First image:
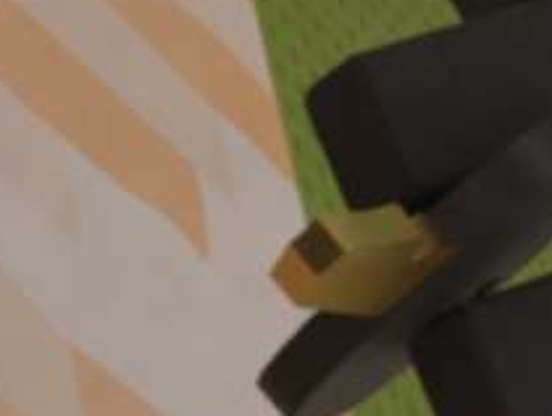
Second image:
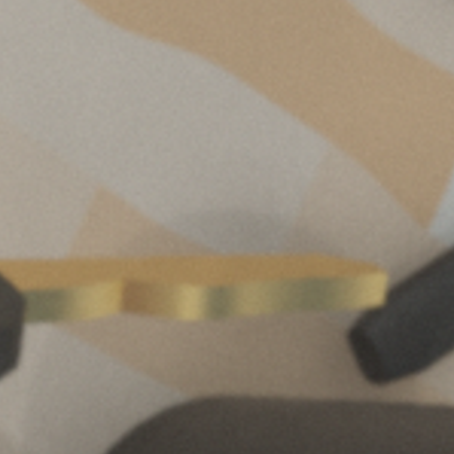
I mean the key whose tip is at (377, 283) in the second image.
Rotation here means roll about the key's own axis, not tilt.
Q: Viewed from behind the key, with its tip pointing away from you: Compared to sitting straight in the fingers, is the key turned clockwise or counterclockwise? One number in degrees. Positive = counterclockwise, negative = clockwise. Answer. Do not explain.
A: -18
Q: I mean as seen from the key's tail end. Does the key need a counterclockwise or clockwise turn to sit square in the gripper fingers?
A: counterclockwise
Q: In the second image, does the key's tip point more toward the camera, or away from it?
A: away
